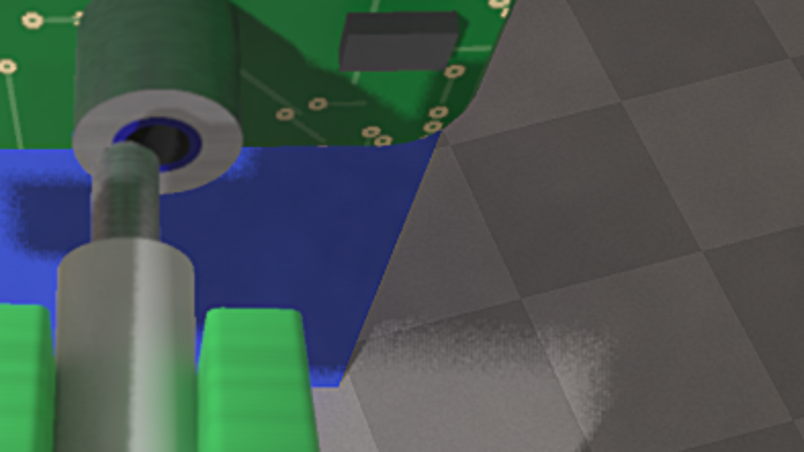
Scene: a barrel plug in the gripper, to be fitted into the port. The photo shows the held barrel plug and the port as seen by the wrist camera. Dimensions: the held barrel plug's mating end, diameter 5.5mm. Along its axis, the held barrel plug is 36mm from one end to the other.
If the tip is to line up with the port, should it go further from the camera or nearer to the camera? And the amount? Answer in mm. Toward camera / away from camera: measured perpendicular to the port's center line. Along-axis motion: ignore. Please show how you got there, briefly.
Tip at [125, 156], port at [157, 145]
Gap along the axis ≈ 5.1 mm
Pushed straight in, it lands at [126, 104]
Its miss has a component of 40.9 px nearer to the camera
Scale that way ≈ 7.38 px/mm
Offset = 40.9 / 7.38 = 5.5 mm
Answer: further, 5.5 mm
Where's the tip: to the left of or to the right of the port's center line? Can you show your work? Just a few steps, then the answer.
Tip at [125, 156], port at [157, 145]
Gap along the axis ≈ 5.1 mm
Pushed straight in, it lands at [126, 104]
Its miss has a component of 30.9 px to the left
Scale that way ≈ 11.68 px/mm
Offset = 30.9 / 11.68 = 2.6 mm
Answer: left
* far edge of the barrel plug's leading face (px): [125, 170]
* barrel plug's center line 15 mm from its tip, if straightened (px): [123, 320]
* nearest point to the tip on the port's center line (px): [156, 195]
